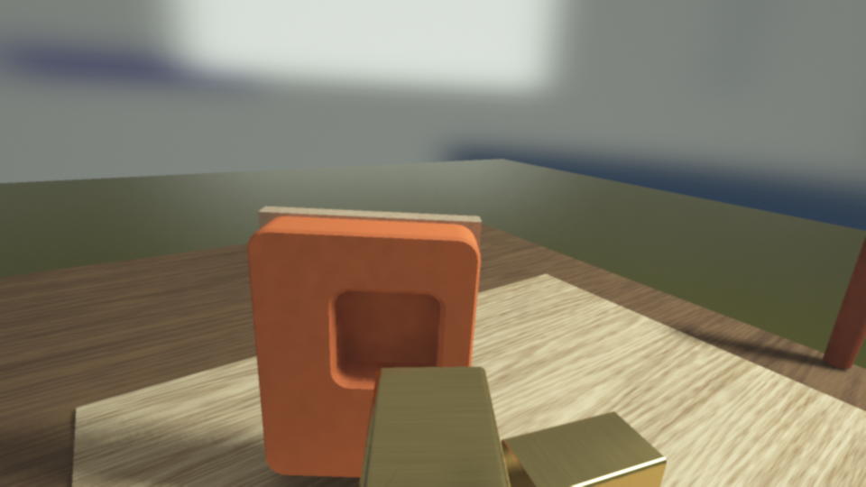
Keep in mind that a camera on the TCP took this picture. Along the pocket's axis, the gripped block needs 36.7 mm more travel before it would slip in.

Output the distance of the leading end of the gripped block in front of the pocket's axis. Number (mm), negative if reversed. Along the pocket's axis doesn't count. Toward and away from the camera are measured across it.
-0.9

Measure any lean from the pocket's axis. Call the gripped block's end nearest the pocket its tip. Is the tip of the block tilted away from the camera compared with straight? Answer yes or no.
no

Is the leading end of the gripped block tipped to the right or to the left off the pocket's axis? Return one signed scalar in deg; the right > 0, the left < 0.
-1

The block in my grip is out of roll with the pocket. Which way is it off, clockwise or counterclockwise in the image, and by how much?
Counterclockwise, by 3°.
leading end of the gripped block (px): (431, 410)
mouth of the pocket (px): (386, 341)
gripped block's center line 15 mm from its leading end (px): (432, 448)
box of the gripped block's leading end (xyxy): [375, 366, 485, 451]
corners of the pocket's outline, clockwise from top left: (333, 292), (441, 297), (435, 387), (335, 383)
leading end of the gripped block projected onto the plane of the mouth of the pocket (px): (430, 347)
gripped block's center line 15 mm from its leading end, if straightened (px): (431, 446)
